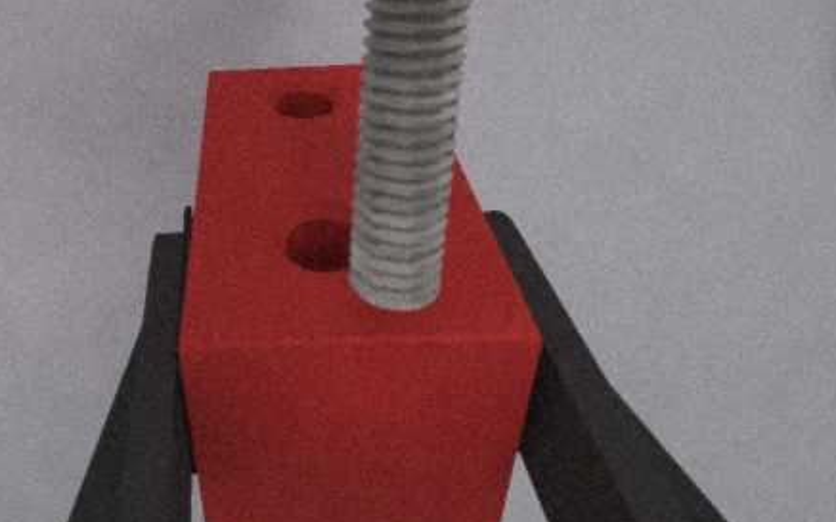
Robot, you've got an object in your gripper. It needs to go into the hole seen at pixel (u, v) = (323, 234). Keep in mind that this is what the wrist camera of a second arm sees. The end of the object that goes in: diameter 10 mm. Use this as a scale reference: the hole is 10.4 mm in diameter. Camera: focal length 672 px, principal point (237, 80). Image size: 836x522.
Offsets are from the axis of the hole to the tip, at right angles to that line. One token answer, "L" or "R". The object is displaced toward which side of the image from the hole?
R

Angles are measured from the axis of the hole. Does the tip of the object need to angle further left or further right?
Further right

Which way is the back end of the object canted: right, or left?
It's canted right.

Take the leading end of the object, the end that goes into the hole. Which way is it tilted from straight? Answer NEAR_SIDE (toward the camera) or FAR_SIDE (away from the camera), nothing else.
NEAR_SIDE

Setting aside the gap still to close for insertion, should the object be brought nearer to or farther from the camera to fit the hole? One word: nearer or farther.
farther

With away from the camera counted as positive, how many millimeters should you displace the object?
12.9 mm

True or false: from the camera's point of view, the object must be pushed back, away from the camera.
True
